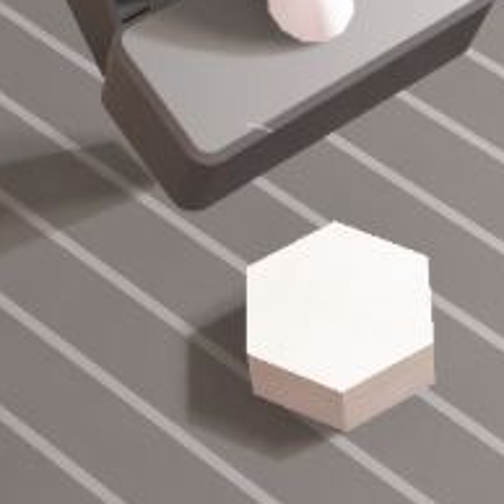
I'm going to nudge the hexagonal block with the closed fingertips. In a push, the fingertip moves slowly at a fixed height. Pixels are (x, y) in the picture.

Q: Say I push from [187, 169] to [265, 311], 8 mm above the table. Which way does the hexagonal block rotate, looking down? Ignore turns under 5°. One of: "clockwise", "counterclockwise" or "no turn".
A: counterclockwise

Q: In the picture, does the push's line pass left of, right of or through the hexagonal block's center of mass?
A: Left of it

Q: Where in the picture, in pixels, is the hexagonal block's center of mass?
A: [340, 325]
